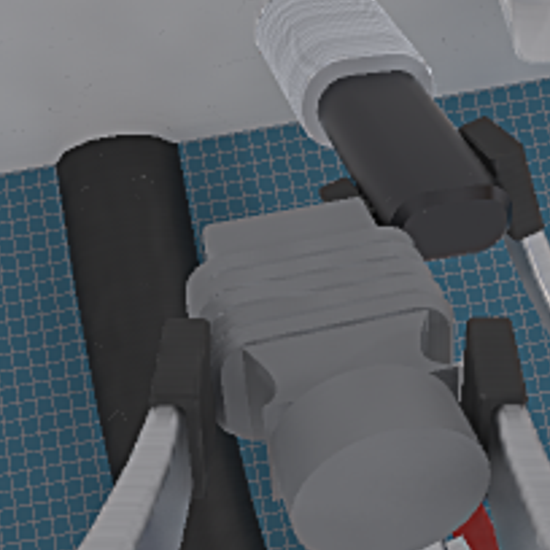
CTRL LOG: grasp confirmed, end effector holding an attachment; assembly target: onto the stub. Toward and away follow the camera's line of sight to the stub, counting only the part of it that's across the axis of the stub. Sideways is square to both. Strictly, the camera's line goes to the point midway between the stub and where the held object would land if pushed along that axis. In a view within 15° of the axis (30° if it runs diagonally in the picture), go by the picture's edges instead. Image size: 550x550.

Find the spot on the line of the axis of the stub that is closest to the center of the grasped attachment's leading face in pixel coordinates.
[455, 229]
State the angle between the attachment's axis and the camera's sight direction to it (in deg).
35.2°
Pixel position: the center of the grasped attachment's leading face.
[286, 256]
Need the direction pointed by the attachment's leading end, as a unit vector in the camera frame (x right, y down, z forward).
[-0.27, -0.60, 0.76]
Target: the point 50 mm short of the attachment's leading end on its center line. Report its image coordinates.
[371, 450]
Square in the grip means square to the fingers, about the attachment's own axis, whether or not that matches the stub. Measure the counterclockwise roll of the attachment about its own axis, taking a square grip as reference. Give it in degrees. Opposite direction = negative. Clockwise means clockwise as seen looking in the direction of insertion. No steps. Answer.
2.5
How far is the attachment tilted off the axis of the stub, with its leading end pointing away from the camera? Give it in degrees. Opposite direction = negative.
-0.9
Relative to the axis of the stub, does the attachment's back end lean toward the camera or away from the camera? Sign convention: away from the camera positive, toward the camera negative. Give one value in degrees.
0.9
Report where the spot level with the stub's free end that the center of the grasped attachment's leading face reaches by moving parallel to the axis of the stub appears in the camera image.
[286, 255]
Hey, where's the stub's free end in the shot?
[454, 229]
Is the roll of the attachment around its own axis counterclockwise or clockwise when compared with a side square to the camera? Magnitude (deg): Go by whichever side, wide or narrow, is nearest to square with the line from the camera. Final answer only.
clockwise, 15.4°
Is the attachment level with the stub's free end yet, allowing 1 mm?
yes
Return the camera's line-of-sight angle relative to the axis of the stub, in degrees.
37.1°
